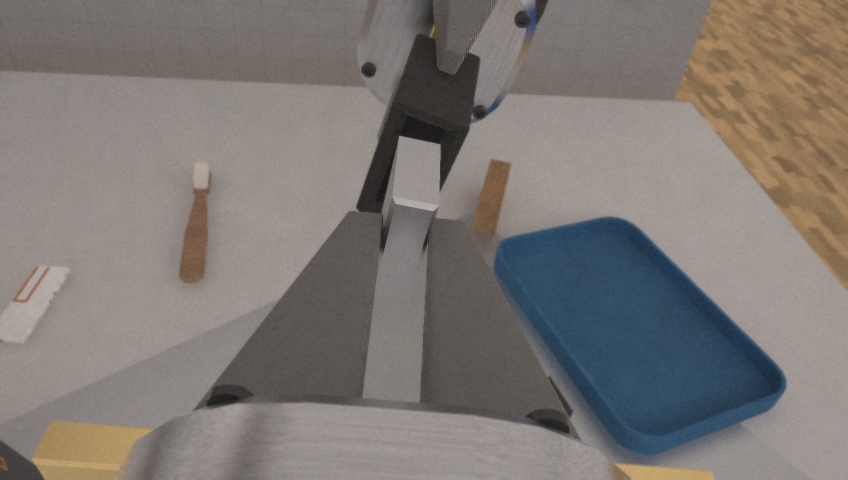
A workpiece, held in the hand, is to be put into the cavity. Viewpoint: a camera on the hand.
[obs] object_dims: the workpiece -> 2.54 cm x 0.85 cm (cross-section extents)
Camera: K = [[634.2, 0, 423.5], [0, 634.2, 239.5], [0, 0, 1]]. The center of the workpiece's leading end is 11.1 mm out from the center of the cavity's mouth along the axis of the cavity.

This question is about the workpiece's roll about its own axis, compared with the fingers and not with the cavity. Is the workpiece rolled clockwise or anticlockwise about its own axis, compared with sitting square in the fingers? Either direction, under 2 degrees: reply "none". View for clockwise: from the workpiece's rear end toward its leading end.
Clockwise

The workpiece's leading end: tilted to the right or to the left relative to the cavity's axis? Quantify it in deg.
6 degrees left

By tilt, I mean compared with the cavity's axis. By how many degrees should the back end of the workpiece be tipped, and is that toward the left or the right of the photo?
6°, toward the left.
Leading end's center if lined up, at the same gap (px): (400, 202)
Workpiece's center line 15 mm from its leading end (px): (403, 232)
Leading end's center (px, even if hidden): (407, 187)
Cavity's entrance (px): (408, 172)

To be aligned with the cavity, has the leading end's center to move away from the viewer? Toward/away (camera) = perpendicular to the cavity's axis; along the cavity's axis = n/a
Yes
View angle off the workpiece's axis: 37 degrees

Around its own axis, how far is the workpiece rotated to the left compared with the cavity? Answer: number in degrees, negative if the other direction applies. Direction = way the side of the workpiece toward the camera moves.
6
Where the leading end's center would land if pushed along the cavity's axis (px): (415, 156)
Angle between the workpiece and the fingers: 0 degrees

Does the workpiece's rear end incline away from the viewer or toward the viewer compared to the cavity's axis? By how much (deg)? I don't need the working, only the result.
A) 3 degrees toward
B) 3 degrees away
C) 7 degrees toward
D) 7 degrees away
A

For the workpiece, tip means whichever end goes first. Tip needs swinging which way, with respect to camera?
Toward the camera.

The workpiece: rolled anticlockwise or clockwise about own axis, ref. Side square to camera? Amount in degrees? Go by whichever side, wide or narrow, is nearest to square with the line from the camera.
8 degrees clockwise

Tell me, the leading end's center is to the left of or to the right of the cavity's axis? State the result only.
Right
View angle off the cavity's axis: 38 degrees
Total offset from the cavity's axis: 4.8 mm
